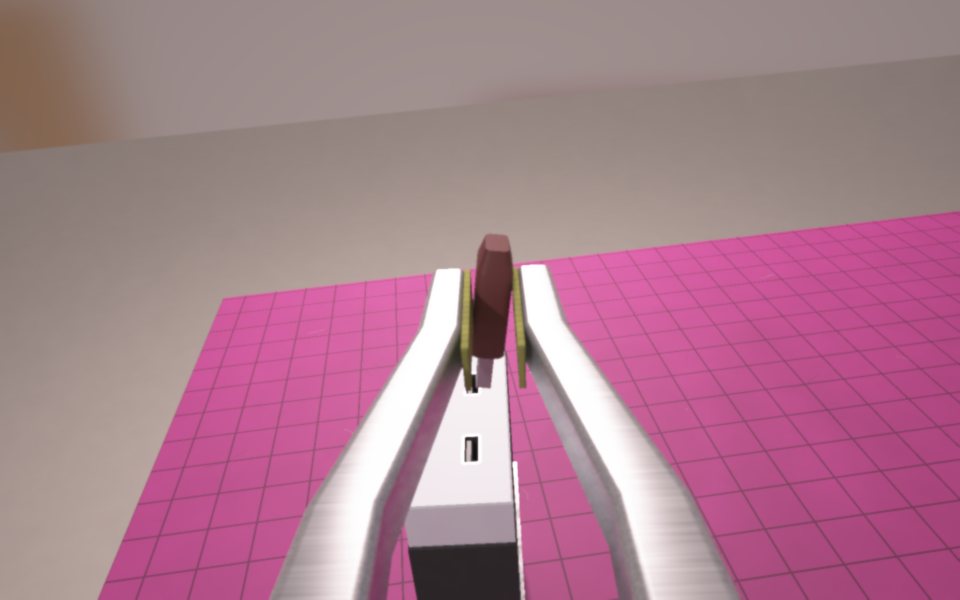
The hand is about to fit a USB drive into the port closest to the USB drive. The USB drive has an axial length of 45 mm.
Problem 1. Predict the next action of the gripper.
Swing the USB drive's top 9° left, pivoting on its leading end. Shift the USB drive 0.6 cm left. Then slide it straight in.
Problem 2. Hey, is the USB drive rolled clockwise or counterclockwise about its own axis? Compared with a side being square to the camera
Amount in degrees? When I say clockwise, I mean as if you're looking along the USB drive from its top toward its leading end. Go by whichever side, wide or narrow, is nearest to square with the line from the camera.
Counterclockwise, 3°
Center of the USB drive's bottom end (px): [483, 377]
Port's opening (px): [471, 449]
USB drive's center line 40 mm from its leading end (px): [495, 257]
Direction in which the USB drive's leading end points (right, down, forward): [-0.08, 0.88, 0.47]
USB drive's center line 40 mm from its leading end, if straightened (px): [473, 259]
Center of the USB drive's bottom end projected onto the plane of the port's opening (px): [489, 447]
